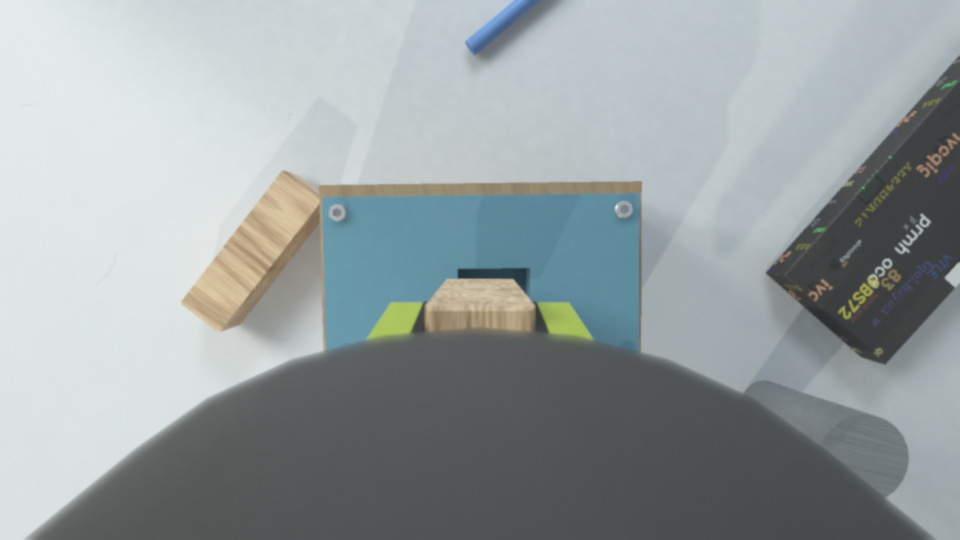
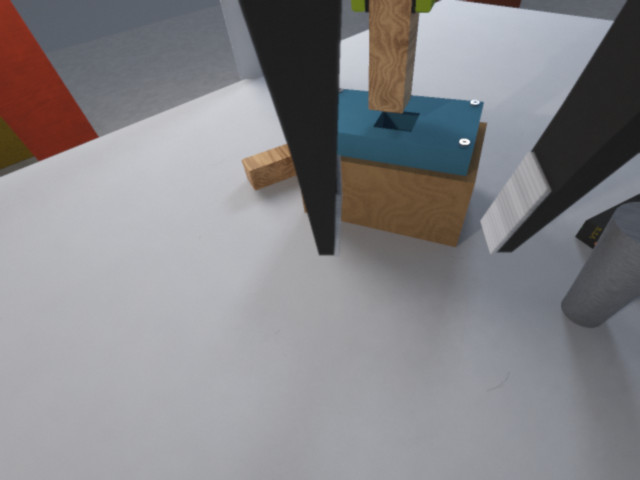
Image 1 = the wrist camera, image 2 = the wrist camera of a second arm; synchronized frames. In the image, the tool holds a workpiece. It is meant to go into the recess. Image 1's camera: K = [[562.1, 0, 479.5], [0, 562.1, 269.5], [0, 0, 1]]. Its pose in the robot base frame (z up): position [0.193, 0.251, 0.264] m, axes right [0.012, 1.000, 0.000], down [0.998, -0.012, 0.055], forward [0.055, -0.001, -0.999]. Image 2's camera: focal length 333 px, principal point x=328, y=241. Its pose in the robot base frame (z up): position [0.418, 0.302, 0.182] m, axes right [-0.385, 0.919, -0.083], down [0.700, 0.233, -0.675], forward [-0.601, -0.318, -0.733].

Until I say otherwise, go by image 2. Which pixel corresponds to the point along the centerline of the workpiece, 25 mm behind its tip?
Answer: x=392, y=61

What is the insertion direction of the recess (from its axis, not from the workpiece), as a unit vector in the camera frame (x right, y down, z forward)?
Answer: [0.08, 0.68, 0.73]

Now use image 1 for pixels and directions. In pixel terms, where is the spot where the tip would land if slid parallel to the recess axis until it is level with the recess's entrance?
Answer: x=480, y=307

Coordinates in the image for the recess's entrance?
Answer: x=494, y=304

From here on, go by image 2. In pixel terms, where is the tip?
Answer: x=390, y=104

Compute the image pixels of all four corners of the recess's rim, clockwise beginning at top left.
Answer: x=383, y=109, x=420, y=113, x=411, y=132, x=372, y=127

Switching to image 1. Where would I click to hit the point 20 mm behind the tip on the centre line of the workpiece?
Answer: x=480, y=320

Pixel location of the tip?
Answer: x=480, y=311

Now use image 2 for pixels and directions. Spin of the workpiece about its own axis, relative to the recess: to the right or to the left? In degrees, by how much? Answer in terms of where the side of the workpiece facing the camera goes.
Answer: left, 1 degree

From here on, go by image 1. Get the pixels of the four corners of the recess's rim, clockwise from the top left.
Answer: x=457, y=268, x=529, y=267, x=530, y=339, x=458, y=340

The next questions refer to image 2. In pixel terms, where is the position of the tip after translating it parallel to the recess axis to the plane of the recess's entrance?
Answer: x=389, y=119

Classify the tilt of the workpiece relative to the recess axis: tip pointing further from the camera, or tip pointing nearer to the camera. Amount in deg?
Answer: 0 degrees

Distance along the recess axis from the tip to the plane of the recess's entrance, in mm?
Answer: 10.3 mm

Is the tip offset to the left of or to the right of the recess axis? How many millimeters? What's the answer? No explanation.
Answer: left, 4.9 mm

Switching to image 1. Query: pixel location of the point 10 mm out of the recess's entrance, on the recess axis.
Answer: x=494, y=308

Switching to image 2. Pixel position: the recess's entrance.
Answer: x=396, y=120

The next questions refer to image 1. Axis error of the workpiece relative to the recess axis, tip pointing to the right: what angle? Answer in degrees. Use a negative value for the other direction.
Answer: 0
